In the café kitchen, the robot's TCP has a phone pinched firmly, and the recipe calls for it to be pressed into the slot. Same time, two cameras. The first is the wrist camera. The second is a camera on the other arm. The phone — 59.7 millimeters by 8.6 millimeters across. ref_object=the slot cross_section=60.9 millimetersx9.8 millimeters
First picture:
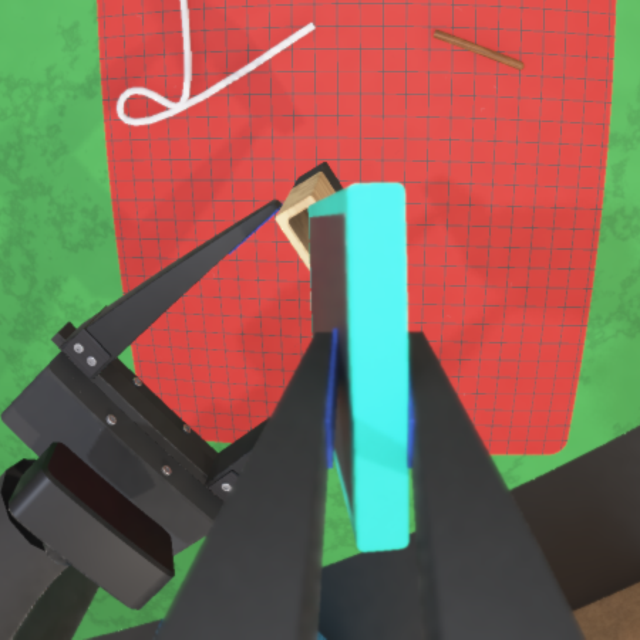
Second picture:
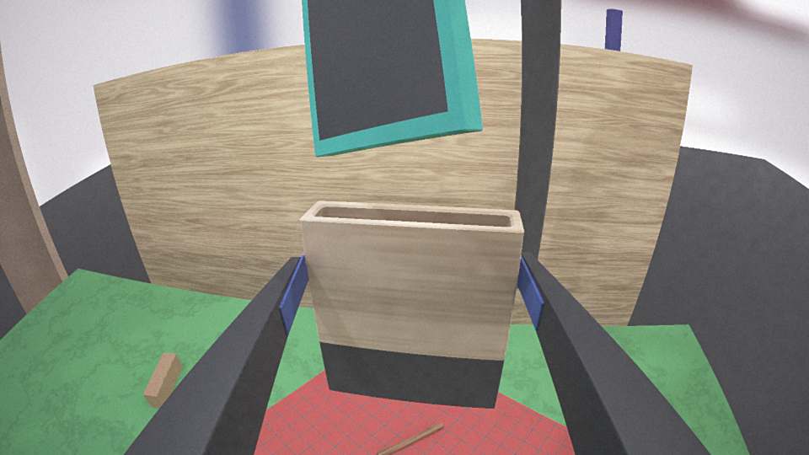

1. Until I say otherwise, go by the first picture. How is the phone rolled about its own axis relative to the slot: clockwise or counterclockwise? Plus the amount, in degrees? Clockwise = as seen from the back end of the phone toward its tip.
clockwise, 31°
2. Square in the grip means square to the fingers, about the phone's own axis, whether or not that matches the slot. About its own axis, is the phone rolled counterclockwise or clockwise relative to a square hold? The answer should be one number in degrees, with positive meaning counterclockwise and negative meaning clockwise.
1
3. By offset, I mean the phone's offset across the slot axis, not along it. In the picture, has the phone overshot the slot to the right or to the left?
It has overshot to the left.
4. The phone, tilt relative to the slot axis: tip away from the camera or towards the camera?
away
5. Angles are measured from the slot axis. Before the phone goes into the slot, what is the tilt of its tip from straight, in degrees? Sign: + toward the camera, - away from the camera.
-16°
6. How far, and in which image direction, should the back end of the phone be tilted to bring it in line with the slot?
6° to the left
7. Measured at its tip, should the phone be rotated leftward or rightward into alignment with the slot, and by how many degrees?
Rightward, 6°
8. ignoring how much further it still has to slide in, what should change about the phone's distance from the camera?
make it farther
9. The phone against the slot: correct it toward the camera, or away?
away
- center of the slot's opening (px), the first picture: [342, 281]
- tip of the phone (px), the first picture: [323, 292]
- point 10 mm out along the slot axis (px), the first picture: [340, 291]
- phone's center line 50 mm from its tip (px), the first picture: [336, 312]
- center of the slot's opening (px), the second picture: [410, 214]
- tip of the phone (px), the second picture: [386, 144]
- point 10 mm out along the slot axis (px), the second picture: [410, 183]
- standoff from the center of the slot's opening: 22.0 mm
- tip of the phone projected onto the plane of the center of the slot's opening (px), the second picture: [388, 216]
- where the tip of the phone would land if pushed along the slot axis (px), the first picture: [327, 271]
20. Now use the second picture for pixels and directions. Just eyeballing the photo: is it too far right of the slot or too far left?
It's too far left.
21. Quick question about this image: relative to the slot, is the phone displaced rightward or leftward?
It's displaced leftward.
